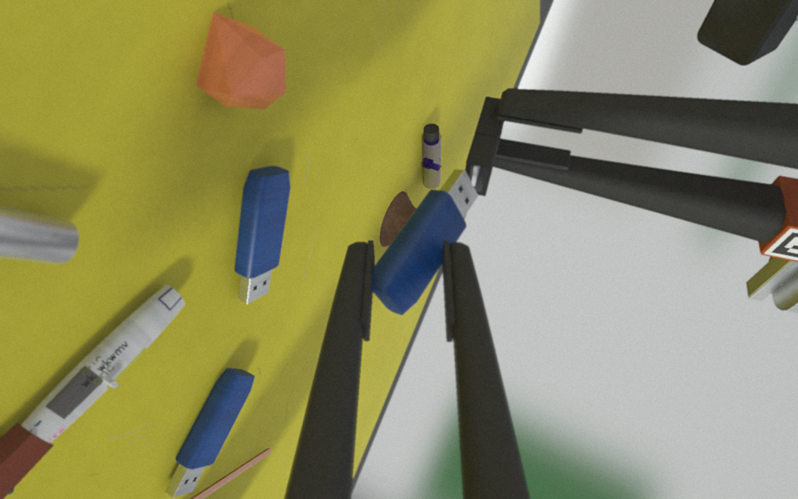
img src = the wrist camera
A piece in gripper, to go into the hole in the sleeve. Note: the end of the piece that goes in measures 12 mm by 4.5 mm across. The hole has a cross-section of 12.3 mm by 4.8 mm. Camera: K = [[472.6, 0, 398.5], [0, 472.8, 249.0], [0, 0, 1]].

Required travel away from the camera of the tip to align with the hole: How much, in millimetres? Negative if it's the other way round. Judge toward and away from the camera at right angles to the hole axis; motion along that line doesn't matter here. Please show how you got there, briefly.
Tip at [466, 182], hole at [476, 178]
Gap along the axis ≈ 6.8 mm
Pushed straight in, it lands at [470, 168]
Its miss has a component of 8.7 px nearer to the camera
Scale that way ≈ 2.08 px/mm
Offset = 8.7 / 2.08 = 4.2 mm
Answer: 4.2

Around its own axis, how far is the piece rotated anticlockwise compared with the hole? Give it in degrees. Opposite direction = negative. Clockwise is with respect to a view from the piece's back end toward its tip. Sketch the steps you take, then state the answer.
Across its tip, its midline runs from [459, 168] to [473, 195]
Matched to the hole, that would run from [467, 170] to [465, 193]
So it's rolled about 29° anticlockwise
Answer: 29

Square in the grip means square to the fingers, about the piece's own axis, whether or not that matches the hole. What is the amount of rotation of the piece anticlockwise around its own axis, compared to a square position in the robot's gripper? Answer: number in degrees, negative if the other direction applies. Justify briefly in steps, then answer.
Across its tip, its midline runs from [459, 168] to [473, 195]
Square in the fingers, that would run from [468, 171] to [464, 192]
So it's rolled about 33° anticlockwise
Answer: 33

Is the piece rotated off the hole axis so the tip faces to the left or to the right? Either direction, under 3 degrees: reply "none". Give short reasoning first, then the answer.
Tip at [466, 182]
30 mm back along its center line: [419, 250]
If it were straight, that would be at [445, 254]
The difference has a component of 26.6 px to the left
At about 3.31 px/mm, that's 26.6 / 3.31 = 8.0 mm
Its back end leans asin(8.0 / 30) = 15° that way, so its tip points to the right
Answer: Right

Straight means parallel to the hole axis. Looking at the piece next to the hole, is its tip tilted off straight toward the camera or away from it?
Its tip is tilted off toward the camera.

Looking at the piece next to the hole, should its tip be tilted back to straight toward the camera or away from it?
Its tip should be tilted back away from the camera.
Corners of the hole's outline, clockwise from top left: [471, 164], [485, 167], [481, 192], [467, 189]
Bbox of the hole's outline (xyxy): [467, 164, 485, 192]
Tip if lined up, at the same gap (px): [472, 192]
